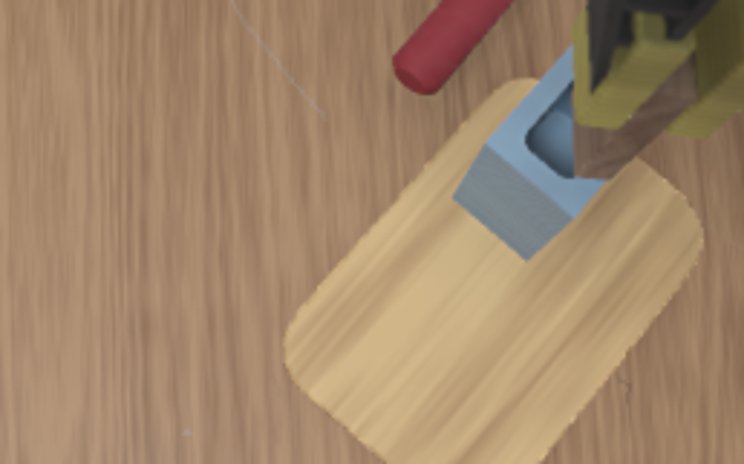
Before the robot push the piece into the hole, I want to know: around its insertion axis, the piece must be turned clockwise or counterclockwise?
Clockwise
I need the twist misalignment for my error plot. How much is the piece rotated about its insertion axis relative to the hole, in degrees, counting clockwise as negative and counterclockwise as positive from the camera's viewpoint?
38°
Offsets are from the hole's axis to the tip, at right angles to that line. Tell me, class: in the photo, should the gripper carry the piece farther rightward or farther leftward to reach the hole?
It should carry it farther leftward.
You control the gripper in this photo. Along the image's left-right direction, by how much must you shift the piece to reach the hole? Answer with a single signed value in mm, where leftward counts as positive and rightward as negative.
+1.5 mm
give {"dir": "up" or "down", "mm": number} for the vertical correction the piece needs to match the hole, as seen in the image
{"dir": "up", "mm": 2.9}
